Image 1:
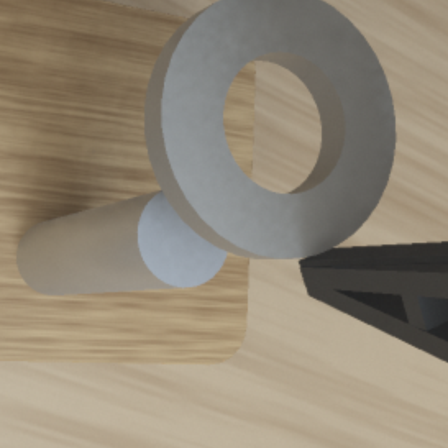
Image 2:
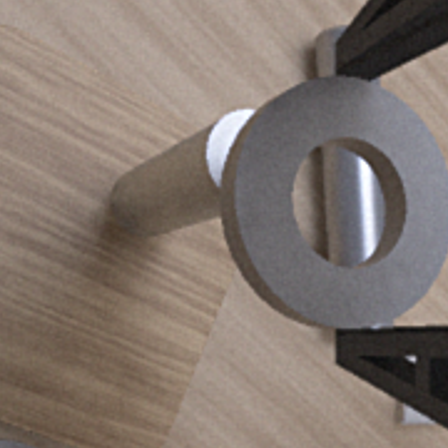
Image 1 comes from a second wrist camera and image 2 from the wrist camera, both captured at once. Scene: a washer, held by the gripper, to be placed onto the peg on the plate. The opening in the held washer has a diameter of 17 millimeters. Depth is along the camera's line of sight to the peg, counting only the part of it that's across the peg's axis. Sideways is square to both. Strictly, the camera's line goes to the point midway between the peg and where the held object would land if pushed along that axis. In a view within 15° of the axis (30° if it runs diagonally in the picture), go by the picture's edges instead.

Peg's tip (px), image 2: (251, 157)
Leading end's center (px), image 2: (331, 208)
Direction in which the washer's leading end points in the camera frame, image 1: [-0.48, 0.00, 0.88]
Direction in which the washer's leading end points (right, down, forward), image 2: [-0.48, 0.00, 0.88]
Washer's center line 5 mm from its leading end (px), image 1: (284, 123)
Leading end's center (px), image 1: (264, 129)
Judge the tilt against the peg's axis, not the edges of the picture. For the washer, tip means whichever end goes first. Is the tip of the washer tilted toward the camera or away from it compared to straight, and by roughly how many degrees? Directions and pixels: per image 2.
Toward the camera, 2°
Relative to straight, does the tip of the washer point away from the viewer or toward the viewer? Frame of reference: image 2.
toward
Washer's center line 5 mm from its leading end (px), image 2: (350, 203)
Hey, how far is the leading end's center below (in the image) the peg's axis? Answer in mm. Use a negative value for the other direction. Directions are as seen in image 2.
11
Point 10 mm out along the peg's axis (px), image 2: (276, 147)
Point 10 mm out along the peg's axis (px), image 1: (214, 231)
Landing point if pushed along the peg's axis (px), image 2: (247, 228)
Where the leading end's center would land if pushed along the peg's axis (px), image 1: (164, 161)
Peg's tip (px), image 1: (184, 236)
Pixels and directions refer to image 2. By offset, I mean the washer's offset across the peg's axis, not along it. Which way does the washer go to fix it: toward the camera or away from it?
Away from the camera, 5 mm.
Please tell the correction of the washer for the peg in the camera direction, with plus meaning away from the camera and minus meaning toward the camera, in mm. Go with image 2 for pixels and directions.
+5 mm
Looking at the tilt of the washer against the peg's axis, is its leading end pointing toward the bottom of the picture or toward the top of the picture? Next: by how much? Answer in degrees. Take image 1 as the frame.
2° up
